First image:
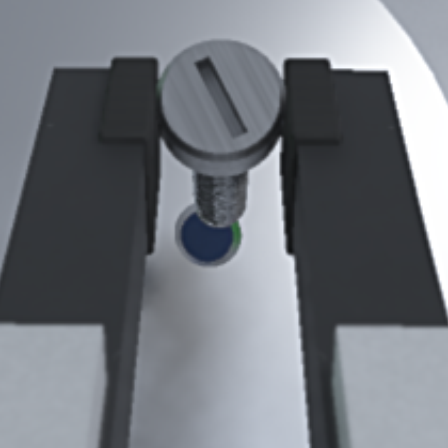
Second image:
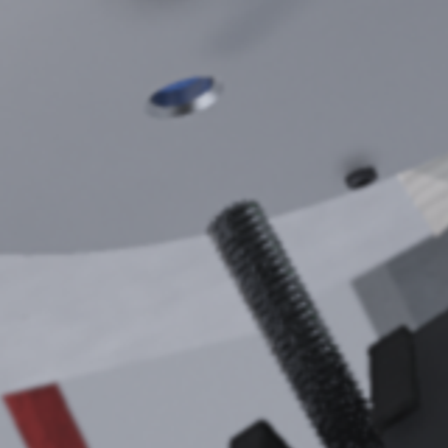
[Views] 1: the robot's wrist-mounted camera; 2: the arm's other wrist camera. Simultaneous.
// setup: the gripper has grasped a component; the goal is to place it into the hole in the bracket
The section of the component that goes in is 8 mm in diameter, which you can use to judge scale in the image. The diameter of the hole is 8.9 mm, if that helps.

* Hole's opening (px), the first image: (208, 233)
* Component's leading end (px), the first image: (220, 202)
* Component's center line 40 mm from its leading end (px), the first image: (220, 106)
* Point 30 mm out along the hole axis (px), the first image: (244, 176)
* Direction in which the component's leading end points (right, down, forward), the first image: [0.00, 0.34, 0.94]
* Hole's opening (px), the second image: (184, 97)
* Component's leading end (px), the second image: (232, 216)
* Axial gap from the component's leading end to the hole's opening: 18 mm
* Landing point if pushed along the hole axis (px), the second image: (191, 93)
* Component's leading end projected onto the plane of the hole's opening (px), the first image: (200, 234)

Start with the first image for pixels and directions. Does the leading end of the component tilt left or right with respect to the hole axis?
Right

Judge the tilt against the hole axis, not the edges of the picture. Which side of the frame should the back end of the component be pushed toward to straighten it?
Right

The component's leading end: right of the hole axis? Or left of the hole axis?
Left

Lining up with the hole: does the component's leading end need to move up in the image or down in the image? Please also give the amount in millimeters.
0 mm
